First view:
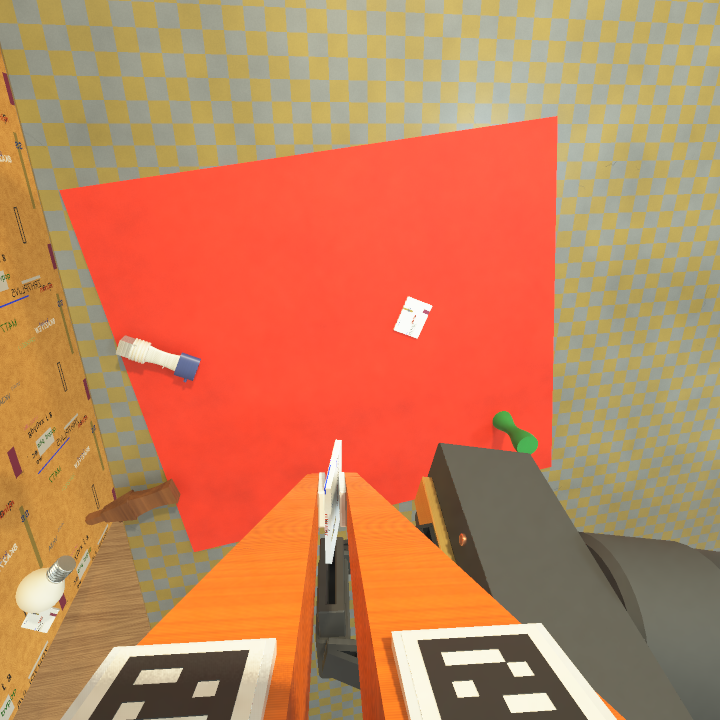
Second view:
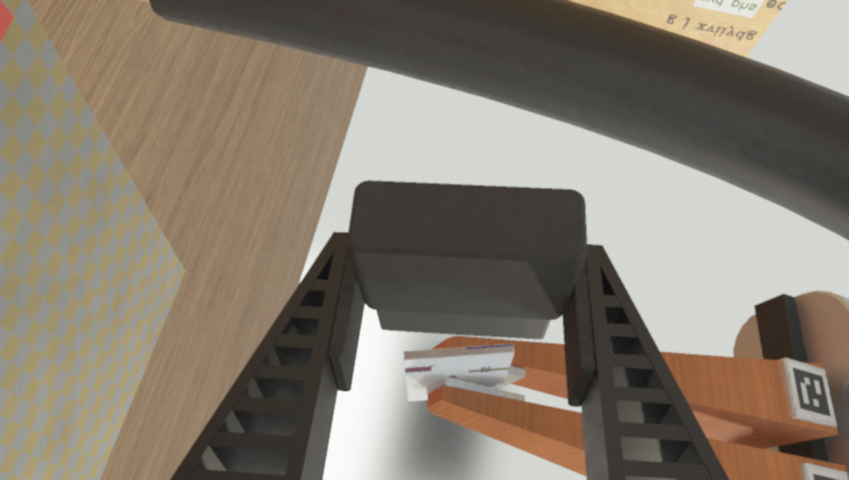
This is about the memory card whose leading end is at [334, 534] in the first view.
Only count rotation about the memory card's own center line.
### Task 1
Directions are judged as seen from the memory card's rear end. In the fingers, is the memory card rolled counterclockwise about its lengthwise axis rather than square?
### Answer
no
